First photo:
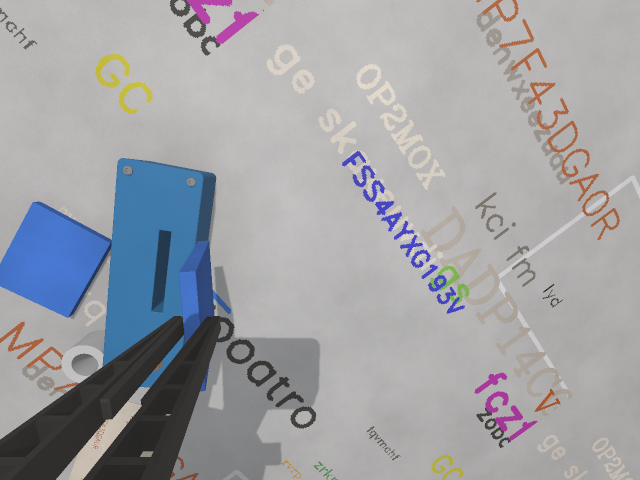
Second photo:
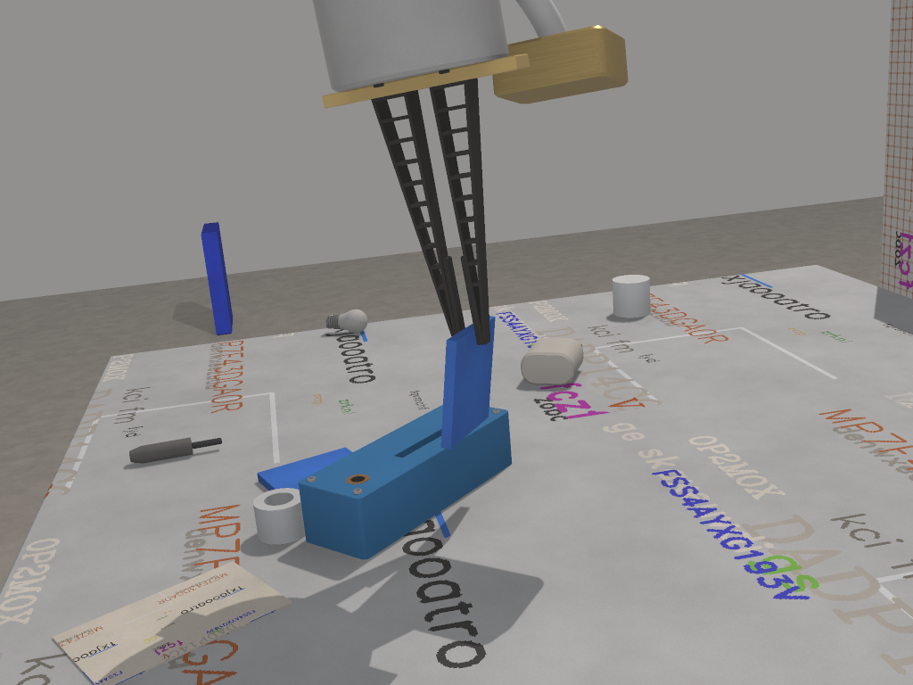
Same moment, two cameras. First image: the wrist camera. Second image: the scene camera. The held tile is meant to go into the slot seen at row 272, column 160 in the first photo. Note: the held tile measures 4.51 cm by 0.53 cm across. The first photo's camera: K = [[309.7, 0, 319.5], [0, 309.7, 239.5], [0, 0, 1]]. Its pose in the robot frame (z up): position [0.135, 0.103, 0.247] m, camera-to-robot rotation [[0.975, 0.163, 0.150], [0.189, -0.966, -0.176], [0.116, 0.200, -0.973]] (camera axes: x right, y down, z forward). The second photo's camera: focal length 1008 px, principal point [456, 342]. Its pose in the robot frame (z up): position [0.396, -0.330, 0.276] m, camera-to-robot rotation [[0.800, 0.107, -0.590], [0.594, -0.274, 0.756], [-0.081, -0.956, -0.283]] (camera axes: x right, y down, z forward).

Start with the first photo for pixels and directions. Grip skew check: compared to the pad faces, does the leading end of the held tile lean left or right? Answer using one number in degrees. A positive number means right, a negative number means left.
-15
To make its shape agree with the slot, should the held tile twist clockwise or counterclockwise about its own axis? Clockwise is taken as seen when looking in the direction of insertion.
clockwise
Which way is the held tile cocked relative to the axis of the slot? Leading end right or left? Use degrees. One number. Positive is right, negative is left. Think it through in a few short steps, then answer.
Leading end at [206, 283]
50 mm back along its center line: [194, 327]
If it were straight, that would be at [173, 330]
The difference has a component of 20.8 px right
At about 2.9 px/mm, that's 20.8 / 2.9 = 7.2 mm
Its rear end leans asin(7.2 / 50) = 8° that way, so its leading end points left
Final answer: -8
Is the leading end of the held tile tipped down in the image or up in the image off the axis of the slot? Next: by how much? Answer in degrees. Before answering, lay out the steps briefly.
Leading end at [206, 283]
50 mm back along its center line: [194, 327]
If it were straight, that would be at [173, 330]
The difference has a component of 1.1 px up in the image
At about 2.57 px/mm, that's 1.1 / 2.57 = 0.4 mm
Its rear end leans asin(0.4 / 50) = 0° that way
Final answer: 0 deg
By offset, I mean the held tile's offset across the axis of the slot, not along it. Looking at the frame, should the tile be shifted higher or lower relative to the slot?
Higher
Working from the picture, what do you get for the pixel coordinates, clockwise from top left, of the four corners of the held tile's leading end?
[197, 241], [209, 240], [215, 323], [204, 324]
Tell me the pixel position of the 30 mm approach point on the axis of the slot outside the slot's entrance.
[134, 293]
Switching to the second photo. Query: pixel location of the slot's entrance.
[425, 440]
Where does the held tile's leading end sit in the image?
[465, 431]
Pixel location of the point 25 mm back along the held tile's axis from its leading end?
[468, 385]
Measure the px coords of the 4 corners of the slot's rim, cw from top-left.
[393, 455], [447, 425], [456, 426], [402, 457]
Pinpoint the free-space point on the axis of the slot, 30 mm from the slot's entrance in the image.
[420, 386]
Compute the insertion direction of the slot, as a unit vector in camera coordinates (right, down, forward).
[0.08, 0.96, 0.28]
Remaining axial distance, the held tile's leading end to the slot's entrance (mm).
9.0 mm
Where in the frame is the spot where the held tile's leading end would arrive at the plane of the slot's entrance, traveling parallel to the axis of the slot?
[466, 448]
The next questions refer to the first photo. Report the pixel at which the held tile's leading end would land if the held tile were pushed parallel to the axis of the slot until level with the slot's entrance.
[210, 278]
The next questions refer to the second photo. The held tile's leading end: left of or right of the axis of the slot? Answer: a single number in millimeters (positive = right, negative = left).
+20.5
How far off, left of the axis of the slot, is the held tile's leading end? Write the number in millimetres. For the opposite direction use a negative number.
-20.5
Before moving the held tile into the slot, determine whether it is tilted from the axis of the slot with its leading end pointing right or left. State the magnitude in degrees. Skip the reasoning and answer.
7 deg left
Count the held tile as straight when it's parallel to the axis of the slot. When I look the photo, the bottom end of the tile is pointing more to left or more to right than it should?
left
